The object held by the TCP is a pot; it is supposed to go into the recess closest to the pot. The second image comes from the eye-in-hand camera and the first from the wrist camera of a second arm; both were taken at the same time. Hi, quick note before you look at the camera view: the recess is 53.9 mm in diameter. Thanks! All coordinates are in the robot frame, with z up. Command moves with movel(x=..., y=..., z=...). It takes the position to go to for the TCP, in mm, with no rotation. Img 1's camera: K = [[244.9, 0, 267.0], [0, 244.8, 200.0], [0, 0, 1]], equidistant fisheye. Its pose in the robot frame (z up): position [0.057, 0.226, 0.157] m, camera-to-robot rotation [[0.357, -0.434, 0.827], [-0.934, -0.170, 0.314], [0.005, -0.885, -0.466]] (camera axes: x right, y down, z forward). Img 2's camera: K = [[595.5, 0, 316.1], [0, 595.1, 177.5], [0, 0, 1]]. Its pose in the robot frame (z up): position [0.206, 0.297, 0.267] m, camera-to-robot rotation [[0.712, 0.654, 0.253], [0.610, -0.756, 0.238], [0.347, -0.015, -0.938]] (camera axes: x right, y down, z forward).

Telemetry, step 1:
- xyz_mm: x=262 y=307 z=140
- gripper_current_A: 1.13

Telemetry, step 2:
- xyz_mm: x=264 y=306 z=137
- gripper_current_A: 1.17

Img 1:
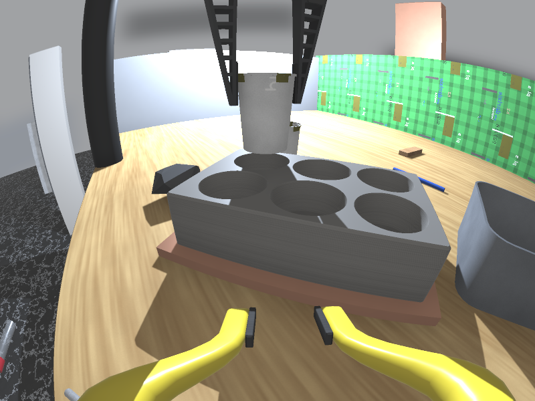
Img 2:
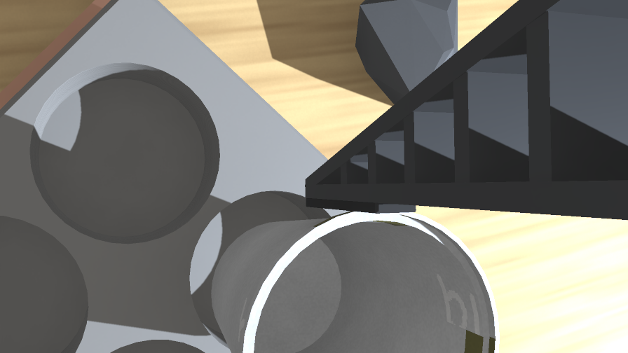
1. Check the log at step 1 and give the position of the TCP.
x=262 y=307 z=140

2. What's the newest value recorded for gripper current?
1.17 A

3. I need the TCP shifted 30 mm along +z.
movel(x=264, y=306, z=167)
